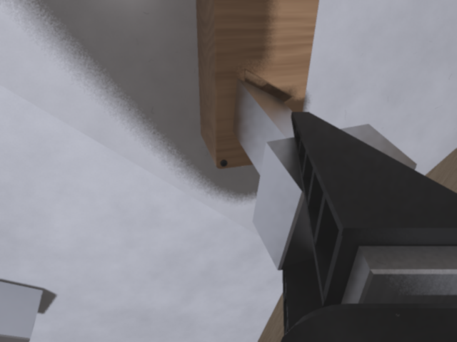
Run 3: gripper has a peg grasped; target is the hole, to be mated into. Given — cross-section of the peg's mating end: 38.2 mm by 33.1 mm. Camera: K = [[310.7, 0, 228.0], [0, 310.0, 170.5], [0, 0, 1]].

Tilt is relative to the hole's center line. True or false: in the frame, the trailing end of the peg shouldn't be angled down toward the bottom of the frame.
True
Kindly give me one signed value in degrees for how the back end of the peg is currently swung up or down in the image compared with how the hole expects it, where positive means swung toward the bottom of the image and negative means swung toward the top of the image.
+11°
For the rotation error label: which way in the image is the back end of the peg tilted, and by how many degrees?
Right, 4°
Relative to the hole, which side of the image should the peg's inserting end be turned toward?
Right
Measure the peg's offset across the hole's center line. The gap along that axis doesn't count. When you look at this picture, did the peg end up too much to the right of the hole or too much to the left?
left
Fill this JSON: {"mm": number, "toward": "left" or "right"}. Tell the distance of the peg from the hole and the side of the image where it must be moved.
{"mm": 9, "toward": "right"}
